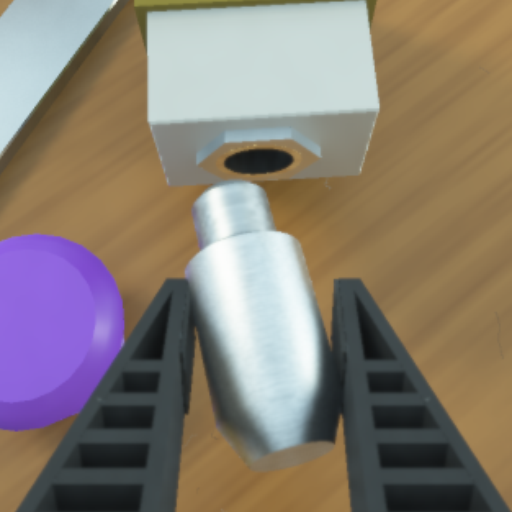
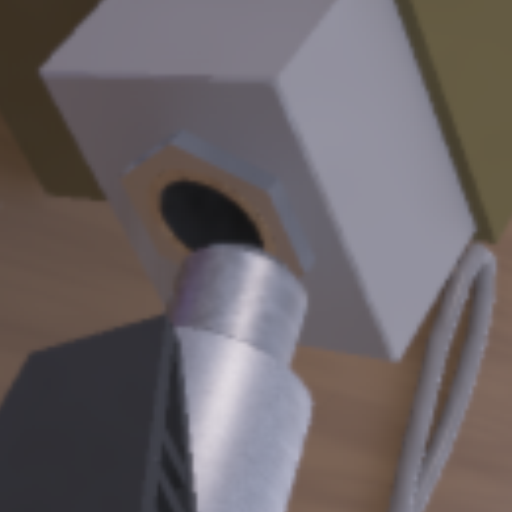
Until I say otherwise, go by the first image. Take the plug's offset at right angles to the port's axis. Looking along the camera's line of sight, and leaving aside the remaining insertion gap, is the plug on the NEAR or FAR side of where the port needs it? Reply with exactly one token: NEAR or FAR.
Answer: NEAR

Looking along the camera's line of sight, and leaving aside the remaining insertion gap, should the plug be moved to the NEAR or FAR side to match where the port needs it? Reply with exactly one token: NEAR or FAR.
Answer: FAR

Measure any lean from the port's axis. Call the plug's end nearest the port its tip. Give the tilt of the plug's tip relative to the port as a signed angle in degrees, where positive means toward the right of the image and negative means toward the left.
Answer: -10°

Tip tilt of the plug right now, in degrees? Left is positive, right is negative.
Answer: +10°

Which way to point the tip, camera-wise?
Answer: Toward the camera.

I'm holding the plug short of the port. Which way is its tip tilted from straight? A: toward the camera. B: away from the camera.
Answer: B

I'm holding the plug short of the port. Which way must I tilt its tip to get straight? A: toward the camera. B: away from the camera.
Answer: A

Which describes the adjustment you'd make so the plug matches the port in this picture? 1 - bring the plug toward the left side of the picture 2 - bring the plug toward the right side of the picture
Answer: 2
